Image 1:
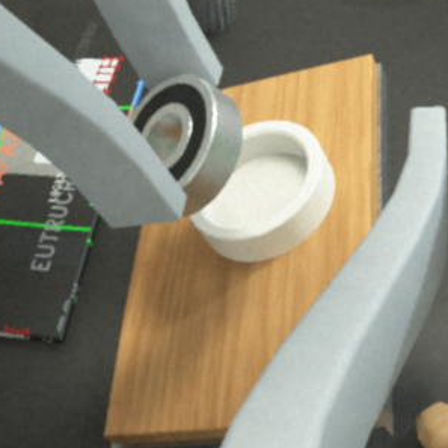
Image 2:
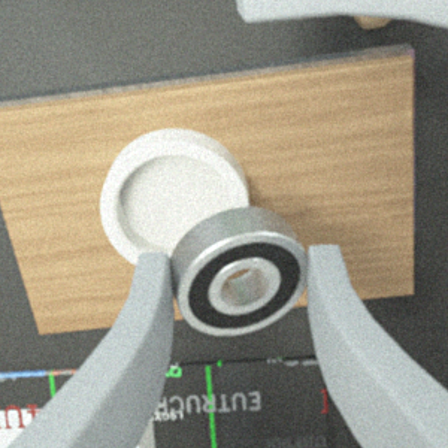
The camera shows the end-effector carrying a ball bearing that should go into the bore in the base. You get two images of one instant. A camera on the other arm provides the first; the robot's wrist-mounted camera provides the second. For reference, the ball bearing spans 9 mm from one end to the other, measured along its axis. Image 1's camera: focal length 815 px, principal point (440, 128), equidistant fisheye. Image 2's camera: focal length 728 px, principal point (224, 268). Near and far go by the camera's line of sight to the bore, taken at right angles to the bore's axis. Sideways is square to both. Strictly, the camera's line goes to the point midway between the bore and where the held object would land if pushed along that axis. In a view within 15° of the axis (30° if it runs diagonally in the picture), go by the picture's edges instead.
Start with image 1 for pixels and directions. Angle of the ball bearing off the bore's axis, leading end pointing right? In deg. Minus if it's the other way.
21
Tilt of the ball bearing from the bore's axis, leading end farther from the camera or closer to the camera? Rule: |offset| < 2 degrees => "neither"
Farther
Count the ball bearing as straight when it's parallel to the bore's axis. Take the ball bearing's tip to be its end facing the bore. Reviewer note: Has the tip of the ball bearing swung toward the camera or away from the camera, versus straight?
The tip has swung 4° away from the camera.
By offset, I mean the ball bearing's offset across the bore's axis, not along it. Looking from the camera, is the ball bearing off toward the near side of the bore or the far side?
Near side
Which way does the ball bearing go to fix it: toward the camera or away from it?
Away from the camera, 11.4 mm.
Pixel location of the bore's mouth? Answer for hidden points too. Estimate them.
(251, 176)
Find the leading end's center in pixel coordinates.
(192, 152)
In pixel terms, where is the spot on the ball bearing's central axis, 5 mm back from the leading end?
(175, 144)
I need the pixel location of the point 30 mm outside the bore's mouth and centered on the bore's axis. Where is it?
(197, 93)
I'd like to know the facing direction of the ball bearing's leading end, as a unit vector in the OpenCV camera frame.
[0.46, 0.37, 0.80]
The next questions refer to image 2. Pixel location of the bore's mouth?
(175, 213)
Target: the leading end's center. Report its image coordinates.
(232, 260)
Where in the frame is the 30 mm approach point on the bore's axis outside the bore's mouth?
(167, 273)
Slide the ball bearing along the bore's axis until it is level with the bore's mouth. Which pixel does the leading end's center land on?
(231, 209)
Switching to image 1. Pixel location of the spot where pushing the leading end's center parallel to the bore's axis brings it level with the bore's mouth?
(242, 223)
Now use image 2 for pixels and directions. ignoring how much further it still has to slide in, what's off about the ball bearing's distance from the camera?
it's too close
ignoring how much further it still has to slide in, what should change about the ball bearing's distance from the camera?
make it farther
